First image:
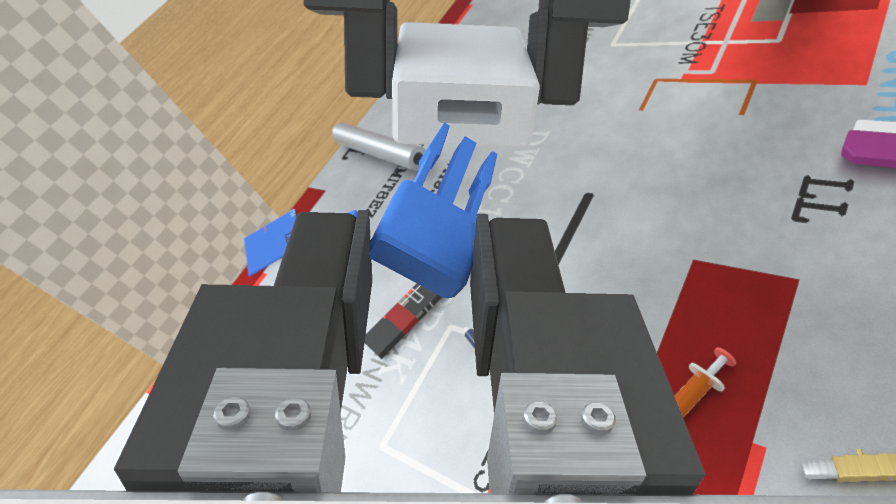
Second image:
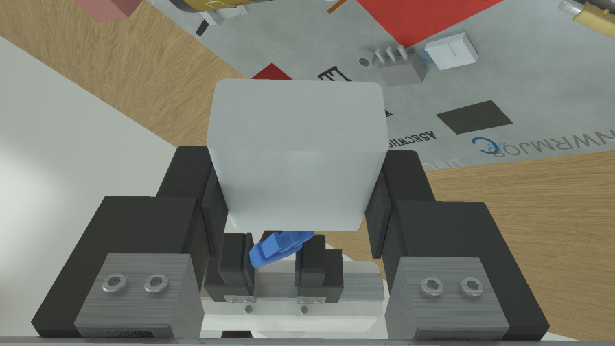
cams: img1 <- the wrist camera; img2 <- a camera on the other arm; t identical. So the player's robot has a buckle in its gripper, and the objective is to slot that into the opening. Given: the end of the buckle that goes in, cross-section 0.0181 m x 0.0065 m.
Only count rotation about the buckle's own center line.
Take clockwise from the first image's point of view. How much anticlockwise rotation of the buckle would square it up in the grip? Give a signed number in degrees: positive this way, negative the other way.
+23
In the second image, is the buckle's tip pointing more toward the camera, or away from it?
toward
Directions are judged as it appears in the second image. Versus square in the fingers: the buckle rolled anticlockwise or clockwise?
anticlockwise
